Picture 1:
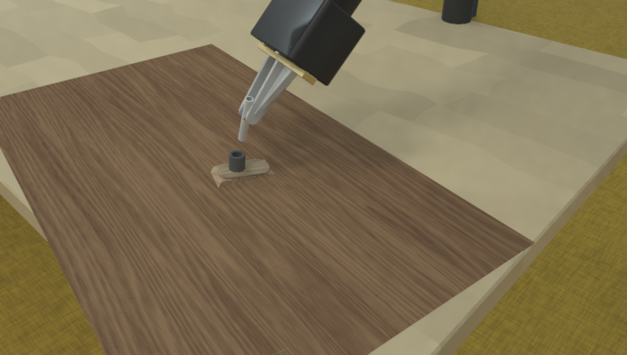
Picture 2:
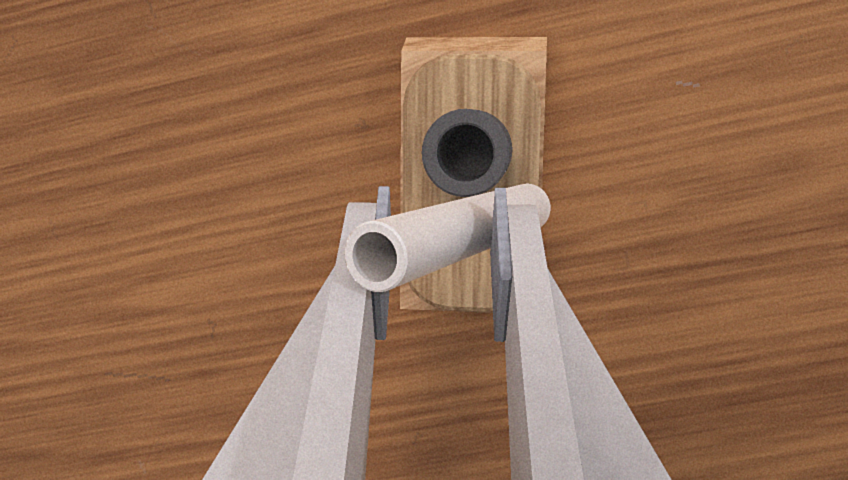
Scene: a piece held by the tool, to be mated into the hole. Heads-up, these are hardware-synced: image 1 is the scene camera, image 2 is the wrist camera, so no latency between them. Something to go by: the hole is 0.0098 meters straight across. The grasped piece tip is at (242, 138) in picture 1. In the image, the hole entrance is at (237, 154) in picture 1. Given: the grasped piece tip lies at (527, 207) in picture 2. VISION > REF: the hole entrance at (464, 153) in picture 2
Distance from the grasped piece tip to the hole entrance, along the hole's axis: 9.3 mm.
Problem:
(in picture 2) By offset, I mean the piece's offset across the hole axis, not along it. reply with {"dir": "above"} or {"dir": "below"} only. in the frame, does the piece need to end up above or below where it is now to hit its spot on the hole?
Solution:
{"dir": "above"}
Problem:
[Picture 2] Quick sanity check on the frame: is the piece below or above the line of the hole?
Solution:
Below
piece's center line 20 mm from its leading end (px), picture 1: (244, 123)
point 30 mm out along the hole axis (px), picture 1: (237, 125)
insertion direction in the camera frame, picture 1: [-0.09, 0.84, 0.53]
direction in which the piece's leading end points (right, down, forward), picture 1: [-0.22, 0.65, 0.73]
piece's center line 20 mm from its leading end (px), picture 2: (480, 222)
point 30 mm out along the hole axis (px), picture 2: (444, 162)
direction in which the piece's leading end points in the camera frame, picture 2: [0.44, -0.14, 0.89]
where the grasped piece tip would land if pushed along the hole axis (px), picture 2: (528, 201)
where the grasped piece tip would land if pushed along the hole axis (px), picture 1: (242, 147)
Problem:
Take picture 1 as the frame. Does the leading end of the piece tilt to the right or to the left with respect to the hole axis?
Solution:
left
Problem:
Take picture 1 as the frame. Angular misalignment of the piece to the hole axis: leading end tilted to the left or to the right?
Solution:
left
